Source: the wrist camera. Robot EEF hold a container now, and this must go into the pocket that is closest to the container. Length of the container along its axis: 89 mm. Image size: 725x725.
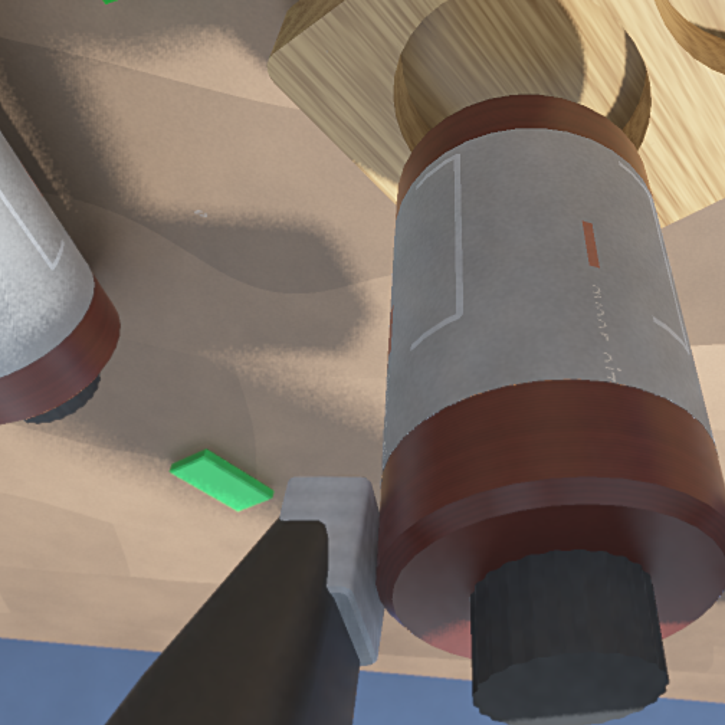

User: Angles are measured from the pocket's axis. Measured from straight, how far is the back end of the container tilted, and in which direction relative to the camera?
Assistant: 2°, toward the camera

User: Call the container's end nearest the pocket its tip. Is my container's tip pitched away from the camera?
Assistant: Yes.

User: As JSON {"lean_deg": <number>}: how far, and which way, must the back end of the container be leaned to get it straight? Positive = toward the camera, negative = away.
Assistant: {"lean_deg": -2}

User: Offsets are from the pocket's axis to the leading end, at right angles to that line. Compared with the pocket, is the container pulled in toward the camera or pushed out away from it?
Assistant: Pushed out

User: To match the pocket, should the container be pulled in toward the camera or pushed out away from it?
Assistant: Pulled in

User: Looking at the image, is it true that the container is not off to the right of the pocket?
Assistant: No

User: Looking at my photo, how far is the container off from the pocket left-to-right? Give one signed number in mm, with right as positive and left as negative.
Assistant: +0.8 mm

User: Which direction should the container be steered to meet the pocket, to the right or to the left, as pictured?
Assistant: It should be steered to the left.

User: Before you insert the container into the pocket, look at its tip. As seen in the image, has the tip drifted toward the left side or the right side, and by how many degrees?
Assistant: The left side, 5 degrees
